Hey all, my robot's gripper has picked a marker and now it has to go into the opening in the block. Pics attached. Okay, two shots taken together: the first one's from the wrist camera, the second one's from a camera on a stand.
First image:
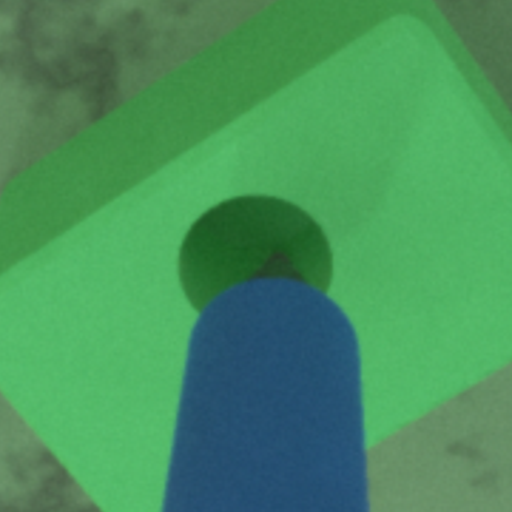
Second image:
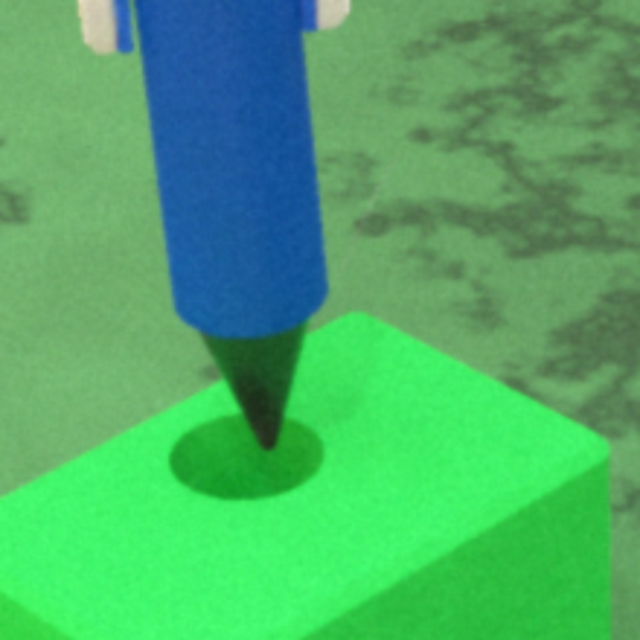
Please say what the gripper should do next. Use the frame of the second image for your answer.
Tilt the marker's tail end 2.2° to the right, pivoting on its leading end. Move the marker 2.7 mm to the left and 1.4 mm nearer to the camera. Then guide it straight in.
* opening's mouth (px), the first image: [255, 266]
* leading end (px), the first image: [278, 258]
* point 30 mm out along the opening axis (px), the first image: [255, 400]
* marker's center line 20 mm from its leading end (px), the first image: [274, 344]
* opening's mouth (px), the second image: [246, 455]
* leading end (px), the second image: [268, 446]
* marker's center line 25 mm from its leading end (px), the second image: [248, 275]
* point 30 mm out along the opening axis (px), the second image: [231, 244]
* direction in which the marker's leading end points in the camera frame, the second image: [0.13, 0.82, 0.55]
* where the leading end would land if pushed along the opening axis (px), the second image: [268, 447]
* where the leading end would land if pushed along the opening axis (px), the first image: [278, 257]
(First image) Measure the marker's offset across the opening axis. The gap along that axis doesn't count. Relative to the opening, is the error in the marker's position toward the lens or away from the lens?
Toward the lens
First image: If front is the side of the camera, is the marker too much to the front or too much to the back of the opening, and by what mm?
Too much to the front, 1.1 mm.
